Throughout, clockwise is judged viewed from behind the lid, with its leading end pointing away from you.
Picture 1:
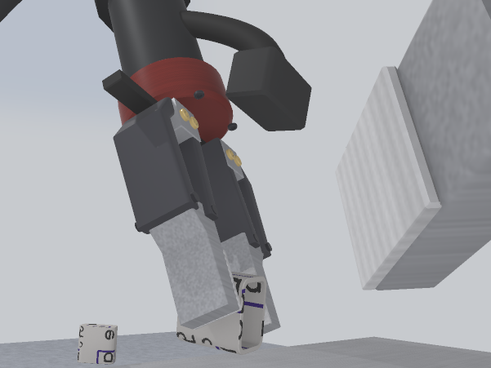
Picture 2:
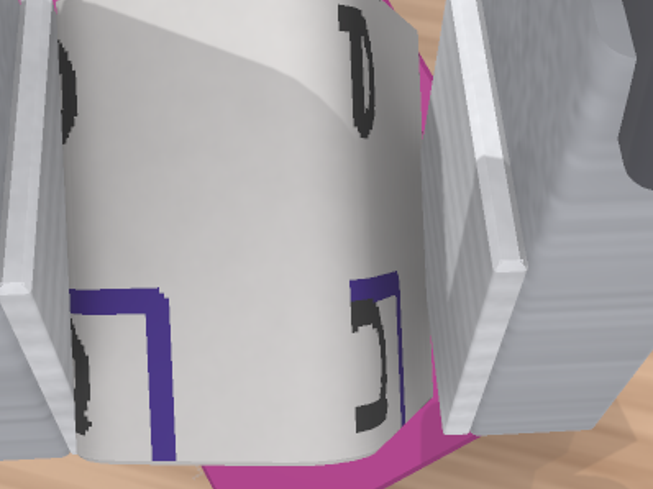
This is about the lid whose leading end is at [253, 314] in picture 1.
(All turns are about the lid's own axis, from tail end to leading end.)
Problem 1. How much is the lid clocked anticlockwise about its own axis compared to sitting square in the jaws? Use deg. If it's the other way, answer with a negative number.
-17
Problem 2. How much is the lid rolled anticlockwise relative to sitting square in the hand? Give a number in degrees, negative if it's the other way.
-17
